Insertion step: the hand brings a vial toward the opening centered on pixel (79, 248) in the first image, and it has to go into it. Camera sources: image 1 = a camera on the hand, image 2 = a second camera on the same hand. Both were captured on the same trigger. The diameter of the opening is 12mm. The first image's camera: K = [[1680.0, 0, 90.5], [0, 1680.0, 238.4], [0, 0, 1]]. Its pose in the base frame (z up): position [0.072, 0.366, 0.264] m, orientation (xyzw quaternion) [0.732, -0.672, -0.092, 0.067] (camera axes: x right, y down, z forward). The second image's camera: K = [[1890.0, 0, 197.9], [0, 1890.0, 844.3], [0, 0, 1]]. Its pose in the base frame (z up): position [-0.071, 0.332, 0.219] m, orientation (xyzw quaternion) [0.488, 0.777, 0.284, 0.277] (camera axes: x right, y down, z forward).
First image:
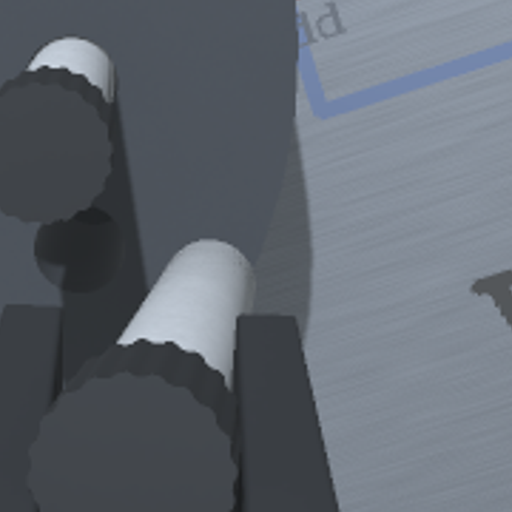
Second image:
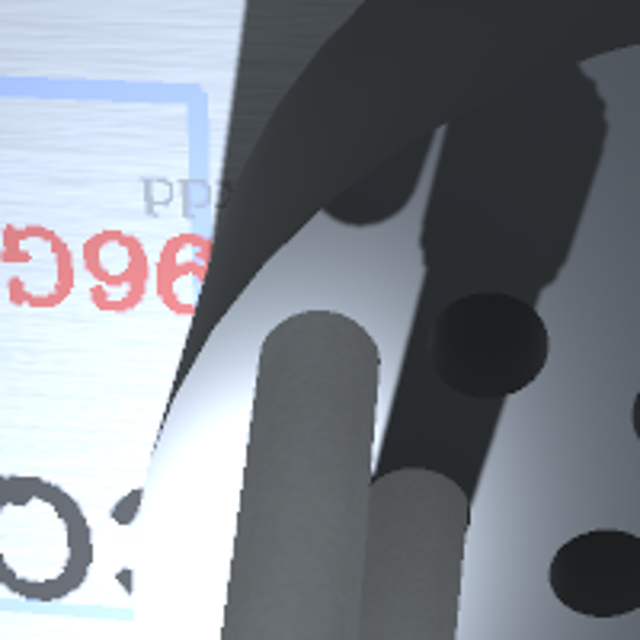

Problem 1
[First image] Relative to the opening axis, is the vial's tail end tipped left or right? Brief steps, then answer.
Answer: Tip at [209, 284]
50 mm back along its center line: [180, 356]
If it were straight, that would be at [223, 417]
The difference has a component of 43.2 px left
At about 10.75 px/mm, that's 43.2 / 10.75 = 4.0 mm
Its tail end leans asin(4.0 / 50) = 5° that way, so its tip points right
Answer: Left
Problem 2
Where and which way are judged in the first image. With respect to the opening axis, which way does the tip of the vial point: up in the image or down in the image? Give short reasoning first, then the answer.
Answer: Tip at [209, 284]
50 mm back along its center line: [180, 356]
If it were straight, that would be at [223, 417]
The difference has a component of 59.1 px up in the image
At about 10.26 px/mm, that's 59.1 / 10.26 = 5.8 mm
Its tail end leans asin(5.8 / 50) = 7° that way, so its tip points down in the image
Answer: Down
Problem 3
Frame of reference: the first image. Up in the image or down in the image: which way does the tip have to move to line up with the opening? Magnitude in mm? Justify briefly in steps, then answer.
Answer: Tip at [209, 284], opening at [79, 248]
Gap along the axis ≈ 13.8 mm
Pushed straight in, it lands at [207, 258]
Its miss has a component of 8.4 px down in the image
Scale that way ≈ 7.45 px/mm
Offset = 8.4 / 7.45 = 1.1 mm
Answer: 1.1 mm up
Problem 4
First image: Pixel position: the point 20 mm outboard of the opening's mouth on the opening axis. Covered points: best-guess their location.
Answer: [71, 286]
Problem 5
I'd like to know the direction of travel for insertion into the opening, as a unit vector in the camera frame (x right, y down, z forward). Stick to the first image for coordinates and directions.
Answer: [0.04, -0.22, 0.97]
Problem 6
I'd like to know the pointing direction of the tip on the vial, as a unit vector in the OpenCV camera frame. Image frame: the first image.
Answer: [0.12, -0.11, 0.99]
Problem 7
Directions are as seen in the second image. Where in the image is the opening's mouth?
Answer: [488, 346]
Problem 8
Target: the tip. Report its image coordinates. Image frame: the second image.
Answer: [320, 354]
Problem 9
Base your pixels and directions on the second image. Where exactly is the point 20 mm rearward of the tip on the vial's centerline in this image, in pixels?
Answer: [303, 504]
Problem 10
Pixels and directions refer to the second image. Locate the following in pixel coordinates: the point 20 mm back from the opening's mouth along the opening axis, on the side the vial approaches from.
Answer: [477, 461]
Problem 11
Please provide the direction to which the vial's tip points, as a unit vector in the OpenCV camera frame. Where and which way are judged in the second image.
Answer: [0.11, -0.80, 0.59]
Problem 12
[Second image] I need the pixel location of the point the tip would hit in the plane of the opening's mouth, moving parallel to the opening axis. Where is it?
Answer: [335, 279]
